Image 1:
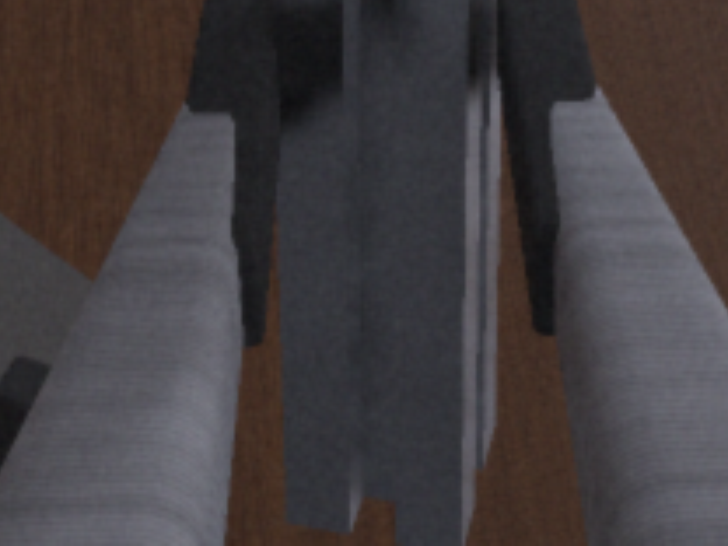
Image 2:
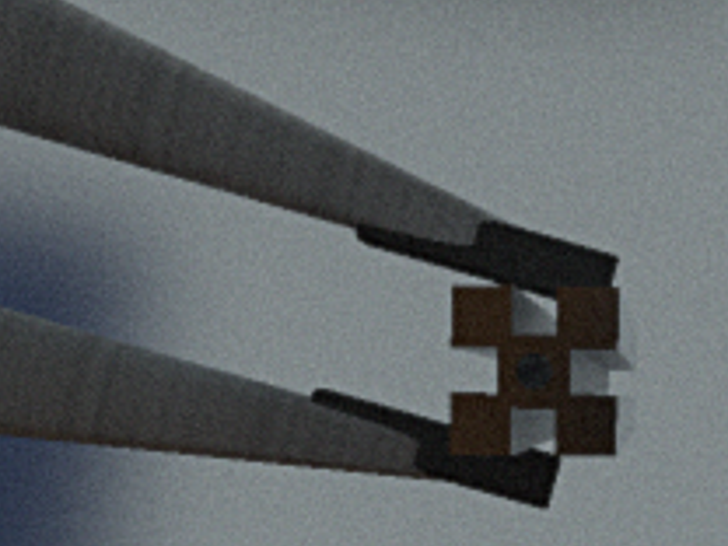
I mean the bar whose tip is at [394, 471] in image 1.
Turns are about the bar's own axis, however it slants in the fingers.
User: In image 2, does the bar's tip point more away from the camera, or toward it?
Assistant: Toward
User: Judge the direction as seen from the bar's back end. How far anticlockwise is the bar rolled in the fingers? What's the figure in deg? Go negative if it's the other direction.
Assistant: -15
